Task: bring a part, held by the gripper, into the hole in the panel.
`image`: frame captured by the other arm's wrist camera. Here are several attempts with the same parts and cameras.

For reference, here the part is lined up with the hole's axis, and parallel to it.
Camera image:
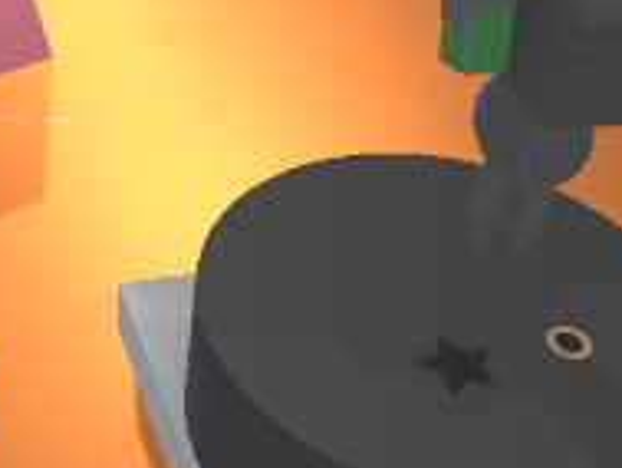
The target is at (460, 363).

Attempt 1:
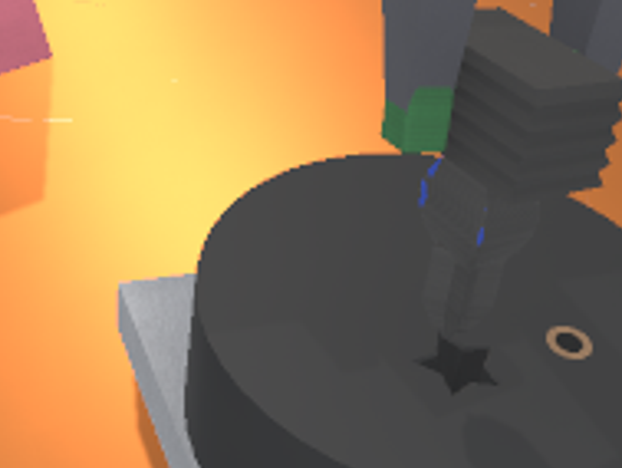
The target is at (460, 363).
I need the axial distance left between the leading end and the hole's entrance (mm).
11.2 mm

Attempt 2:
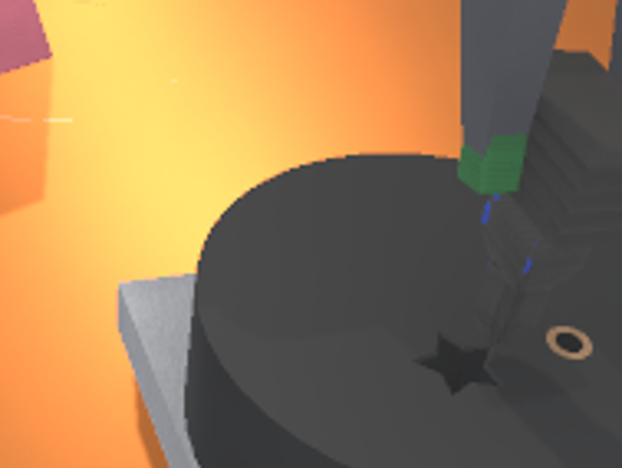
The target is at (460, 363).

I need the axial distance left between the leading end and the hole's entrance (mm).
3.1 mm

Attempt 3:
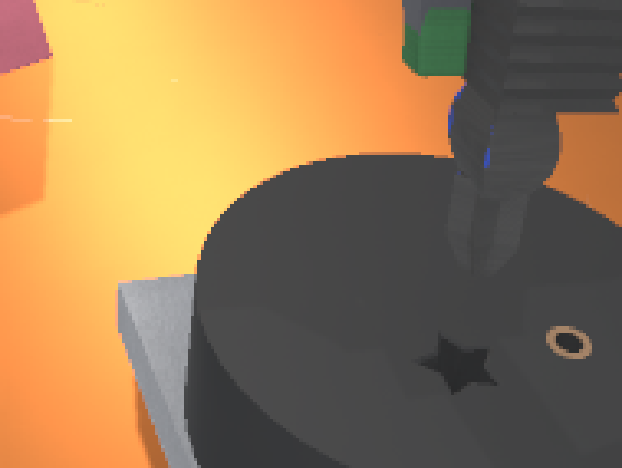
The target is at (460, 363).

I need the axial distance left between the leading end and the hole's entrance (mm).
24.1 mm

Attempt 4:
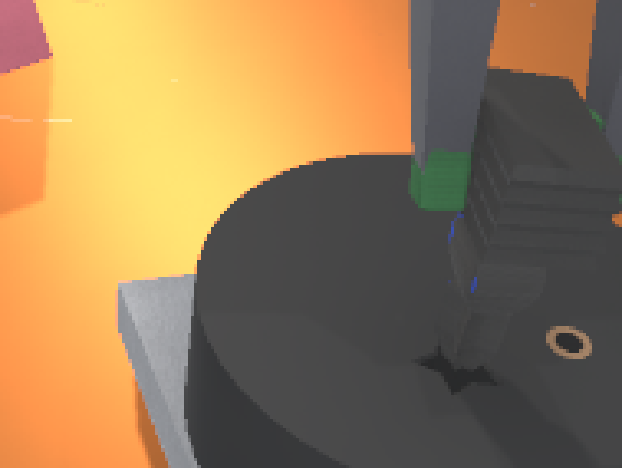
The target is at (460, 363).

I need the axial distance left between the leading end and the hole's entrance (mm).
0.3 mm

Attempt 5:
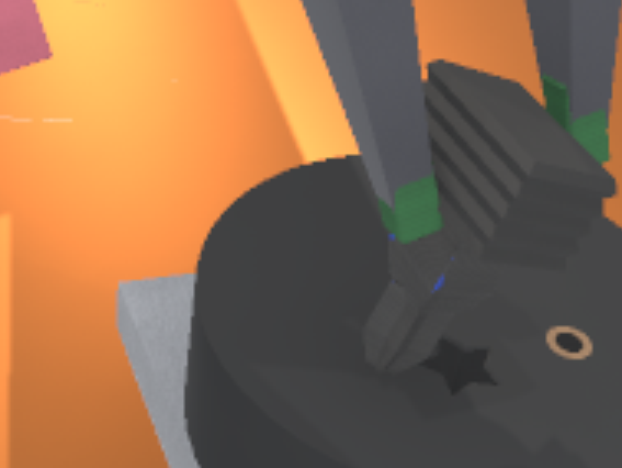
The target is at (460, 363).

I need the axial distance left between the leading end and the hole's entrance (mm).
1.0 mm

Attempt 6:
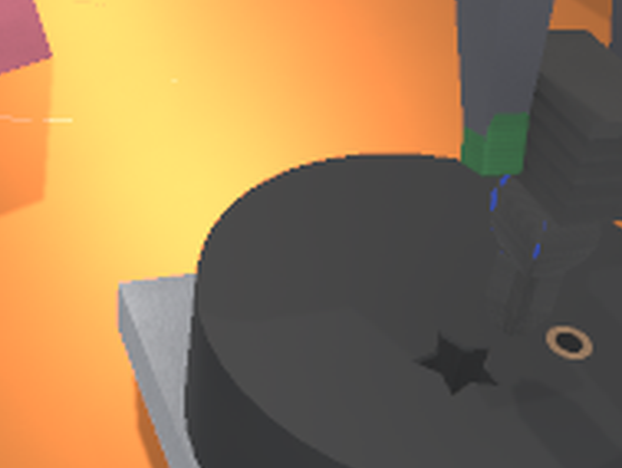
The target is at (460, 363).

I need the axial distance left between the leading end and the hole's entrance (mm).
7.3 mm

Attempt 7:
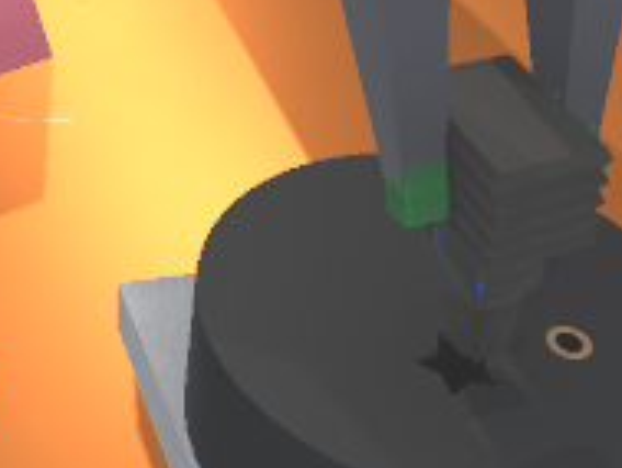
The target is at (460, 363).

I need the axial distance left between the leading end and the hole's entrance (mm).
2.4 mm
